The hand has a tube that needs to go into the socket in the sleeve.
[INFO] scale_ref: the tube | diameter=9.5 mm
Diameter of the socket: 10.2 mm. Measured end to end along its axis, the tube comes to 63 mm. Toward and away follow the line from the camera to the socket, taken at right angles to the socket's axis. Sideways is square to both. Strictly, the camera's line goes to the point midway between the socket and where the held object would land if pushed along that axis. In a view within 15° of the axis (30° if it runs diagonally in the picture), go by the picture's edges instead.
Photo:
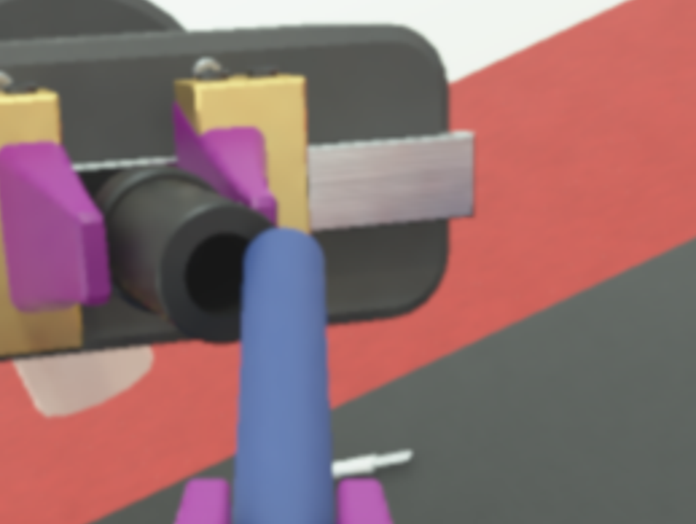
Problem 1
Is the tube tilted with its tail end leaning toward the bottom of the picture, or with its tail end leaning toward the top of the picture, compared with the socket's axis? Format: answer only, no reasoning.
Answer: down
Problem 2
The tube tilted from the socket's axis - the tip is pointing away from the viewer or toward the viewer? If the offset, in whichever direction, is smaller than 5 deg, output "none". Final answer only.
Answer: away
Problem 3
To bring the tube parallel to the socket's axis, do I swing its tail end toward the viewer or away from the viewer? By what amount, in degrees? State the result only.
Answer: away, 7.2 deg
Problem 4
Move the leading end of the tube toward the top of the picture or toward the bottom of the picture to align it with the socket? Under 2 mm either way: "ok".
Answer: down
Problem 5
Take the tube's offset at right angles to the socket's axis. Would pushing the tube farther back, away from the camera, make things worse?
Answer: Yes
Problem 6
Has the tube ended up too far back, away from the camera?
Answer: Yes
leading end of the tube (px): (284, 264)
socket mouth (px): (225, 275)
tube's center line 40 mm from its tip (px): (283, 458)
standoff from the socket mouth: 2.2 mm
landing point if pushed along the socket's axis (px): (278, 261)
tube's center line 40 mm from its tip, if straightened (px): (418, 326)
